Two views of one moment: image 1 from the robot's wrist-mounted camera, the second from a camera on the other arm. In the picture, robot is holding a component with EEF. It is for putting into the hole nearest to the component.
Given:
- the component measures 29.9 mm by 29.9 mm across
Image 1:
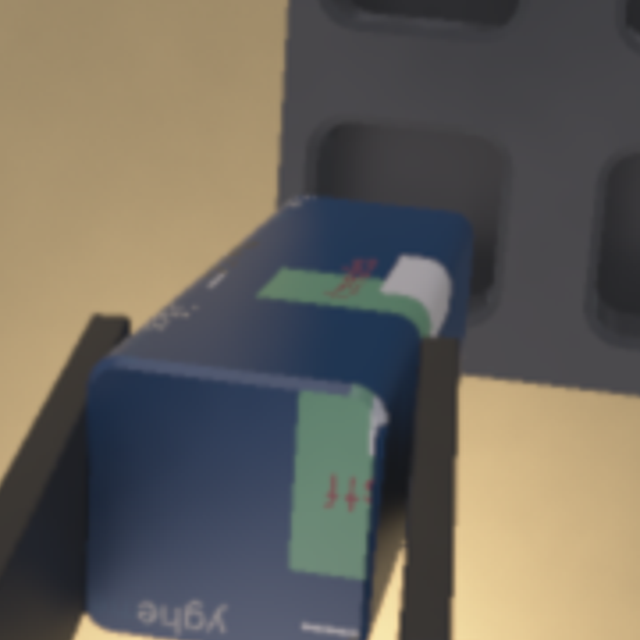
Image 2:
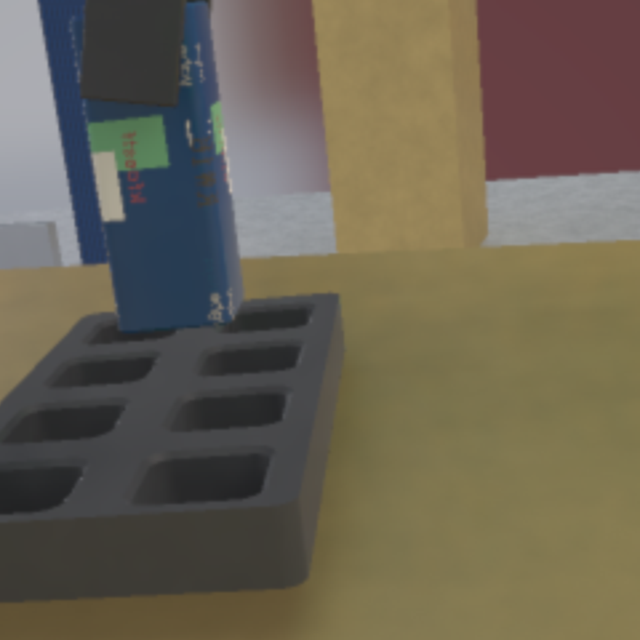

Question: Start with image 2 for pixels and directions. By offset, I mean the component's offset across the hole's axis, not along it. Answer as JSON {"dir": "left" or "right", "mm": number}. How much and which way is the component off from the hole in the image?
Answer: {"dir": "right", "mm": 1.4}
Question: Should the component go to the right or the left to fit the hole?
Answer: It should go to the left.
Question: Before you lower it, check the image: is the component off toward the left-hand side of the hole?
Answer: No
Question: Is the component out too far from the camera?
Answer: Yes
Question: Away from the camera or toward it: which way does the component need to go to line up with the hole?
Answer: toward
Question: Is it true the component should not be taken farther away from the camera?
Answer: Yes
